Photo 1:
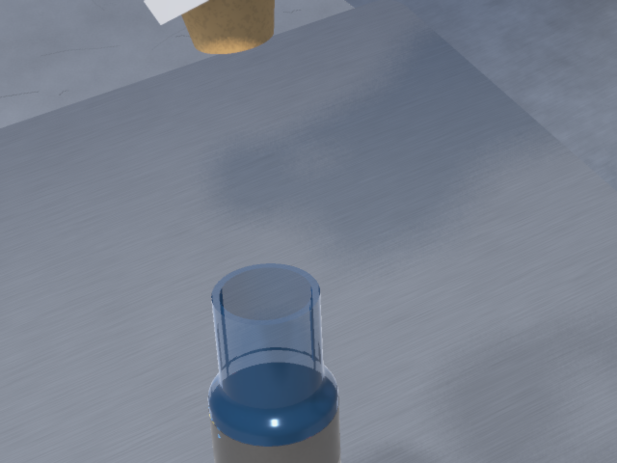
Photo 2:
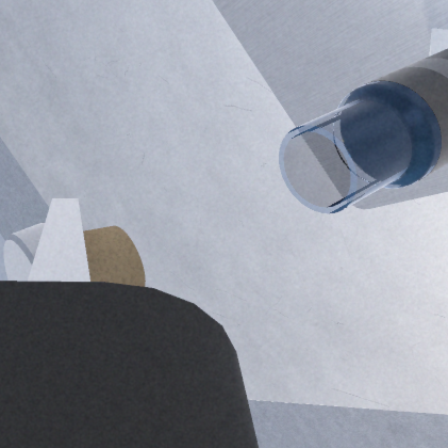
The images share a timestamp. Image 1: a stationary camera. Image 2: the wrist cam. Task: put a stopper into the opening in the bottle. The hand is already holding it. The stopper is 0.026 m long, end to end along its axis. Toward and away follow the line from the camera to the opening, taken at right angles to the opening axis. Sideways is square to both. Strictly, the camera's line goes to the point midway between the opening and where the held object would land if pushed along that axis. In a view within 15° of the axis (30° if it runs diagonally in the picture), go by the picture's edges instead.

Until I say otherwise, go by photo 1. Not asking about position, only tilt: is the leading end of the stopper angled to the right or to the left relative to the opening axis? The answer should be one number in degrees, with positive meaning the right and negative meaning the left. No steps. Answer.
6
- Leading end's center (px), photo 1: (233, 37)
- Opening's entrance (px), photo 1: (265, 293)
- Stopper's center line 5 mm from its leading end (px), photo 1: (229, 16)
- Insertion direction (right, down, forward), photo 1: [0.04, 0.85, 0.52]
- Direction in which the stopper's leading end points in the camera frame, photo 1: [0.14, 0.85, 0.51]
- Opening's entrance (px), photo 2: (315, 169)
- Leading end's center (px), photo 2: (125, 260)
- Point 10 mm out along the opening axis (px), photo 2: (293, 181)
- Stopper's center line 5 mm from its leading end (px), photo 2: (108, 267)
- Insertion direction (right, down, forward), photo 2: [0.82, -0.32, 0.47]
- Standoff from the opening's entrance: 69.1 mm
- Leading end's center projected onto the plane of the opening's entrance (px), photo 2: (307, 169)
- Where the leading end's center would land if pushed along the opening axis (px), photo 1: (254, 294)
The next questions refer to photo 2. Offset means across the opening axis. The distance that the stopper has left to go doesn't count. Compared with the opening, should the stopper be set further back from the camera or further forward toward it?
Further forward
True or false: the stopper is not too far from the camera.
False
